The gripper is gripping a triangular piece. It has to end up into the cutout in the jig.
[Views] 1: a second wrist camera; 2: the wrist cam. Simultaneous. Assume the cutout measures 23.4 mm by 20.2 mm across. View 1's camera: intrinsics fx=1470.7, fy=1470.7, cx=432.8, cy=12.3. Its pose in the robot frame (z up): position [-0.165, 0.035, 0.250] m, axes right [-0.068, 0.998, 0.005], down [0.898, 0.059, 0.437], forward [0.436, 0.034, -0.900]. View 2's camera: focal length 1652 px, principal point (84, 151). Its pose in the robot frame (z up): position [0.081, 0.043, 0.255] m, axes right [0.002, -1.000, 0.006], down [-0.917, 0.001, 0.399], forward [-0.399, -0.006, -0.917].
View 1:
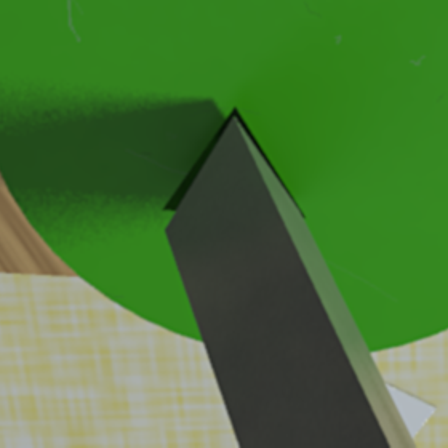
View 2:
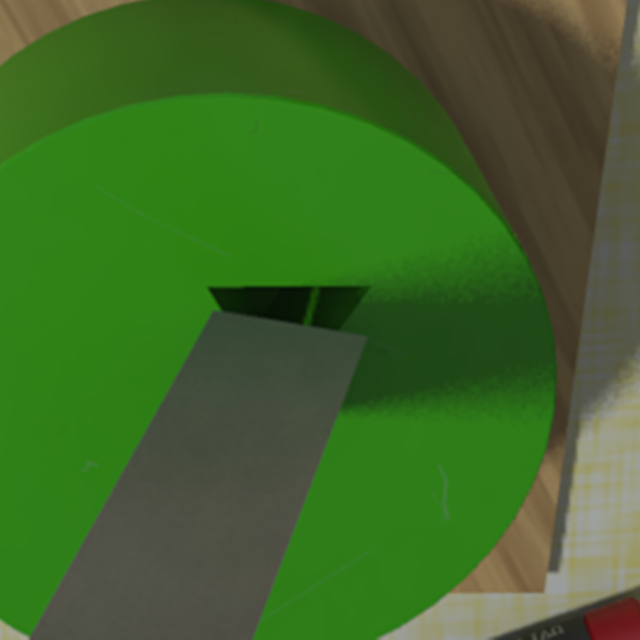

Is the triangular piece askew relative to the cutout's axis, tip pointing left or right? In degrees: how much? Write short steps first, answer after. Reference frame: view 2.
Tip at (288, 358)
50 mm back along its center line: (190, 574)
If it were straight, that would be at (341, 585)
The difference has a component of 144.8 px left
At about 8.8 px/mm, that's 144.8 / 8.8 = 16.5 mm
Its tail end leans asin(16.5 / 50) = 19° that way, so its tip points right
Final answer: Right, 19 deg

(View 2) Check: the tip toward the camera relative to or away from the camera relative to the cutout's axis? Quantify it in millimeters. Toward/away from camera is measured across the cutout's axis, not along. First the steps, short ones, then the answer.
View 2: tip at (288, 358), cutout at (286, 328)
View 1: tip at (231, 182), cutout at (234, 178)
Let g be the gap along the axis, d the offset away from view 2's camera, and s the offset to the right in view 2
s ≈ -0.7 mm
In view 2 it looks 4.2 mm out along the axis: 0.51 g + 0.86 d = 4.2
In view 1 it looks 0.7 mm out along the axis: 0.55 g - 0.76 d + 0.34 s = 0.7
Solving: g = 4.6 mm, d = 2.1 mm
Final answer: Away, 2.1 mm

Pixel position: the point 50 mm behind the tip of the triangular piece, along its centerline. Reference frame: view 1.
(319, 384)

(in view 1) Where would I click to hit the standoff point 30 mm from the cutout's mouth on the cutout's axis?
(209, 292)

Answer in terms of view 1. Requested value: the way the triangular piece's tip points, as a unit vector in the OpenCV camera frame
[-0.34, -0.42, 0.84]

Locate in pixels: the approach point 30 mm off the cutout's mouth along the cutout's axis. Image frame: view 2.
(314, 446)

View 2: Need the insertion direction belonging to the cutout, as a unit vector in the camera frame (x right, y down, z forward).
[-0.01, -0.40, 0.92]

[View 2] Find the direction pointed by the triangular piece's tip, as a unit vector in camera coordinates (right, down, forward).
[0.33, -0.39, 0.86]

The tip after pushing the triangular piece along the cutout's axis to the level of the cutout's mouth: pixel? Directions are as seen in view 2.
(285, 341)

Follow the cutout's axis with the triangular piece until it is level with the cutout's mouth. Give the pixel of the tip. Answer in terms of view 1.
(235, 167)
